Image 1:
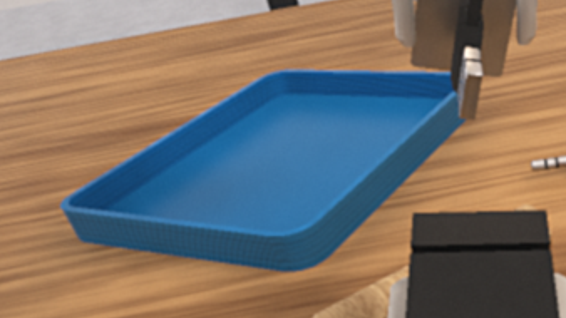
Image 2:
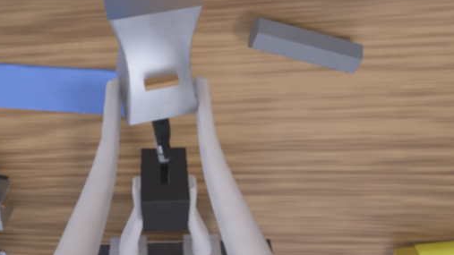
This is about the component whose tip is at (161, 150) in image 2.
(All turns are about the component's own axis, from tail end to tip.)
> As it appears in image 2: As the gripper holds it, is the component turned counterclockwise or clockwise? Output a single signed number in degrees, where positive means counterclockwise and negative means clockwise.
10
